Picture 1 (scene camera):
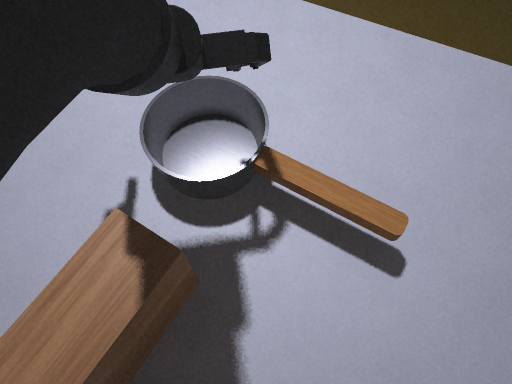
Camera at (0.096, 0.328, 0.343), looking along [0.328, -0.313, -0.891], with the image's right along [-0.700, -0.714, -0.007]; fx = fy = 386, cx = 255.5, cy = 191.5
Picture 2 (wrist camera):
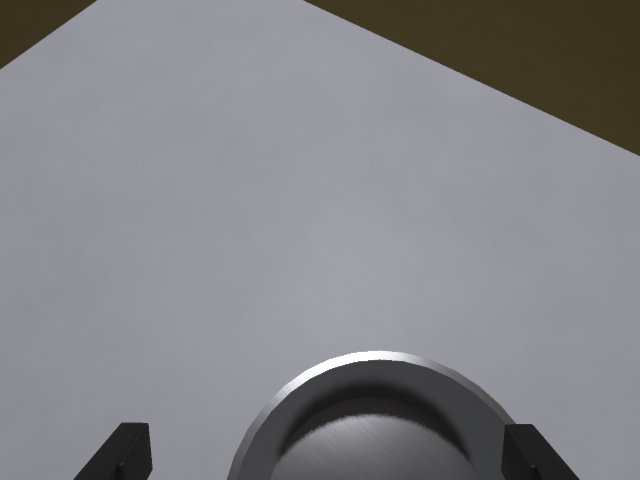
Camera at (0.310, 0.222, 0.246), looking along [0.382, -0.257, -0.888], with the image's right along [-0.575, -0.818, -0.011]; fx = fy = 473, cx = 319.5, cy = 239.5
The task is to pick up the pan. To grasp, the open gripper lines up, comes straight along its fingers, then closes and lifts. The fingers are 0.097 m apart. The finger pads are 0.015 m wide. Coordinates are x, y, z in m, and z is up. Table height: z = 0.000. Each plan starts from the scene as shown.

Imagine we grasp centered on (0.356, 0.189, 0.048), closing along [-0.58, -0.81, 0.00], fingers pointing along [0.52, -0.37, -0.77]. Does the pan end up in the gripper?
No

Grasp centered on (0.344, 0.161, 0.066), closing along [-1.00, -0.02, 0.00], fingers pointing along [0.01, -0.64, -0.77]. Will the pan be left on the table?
Yes
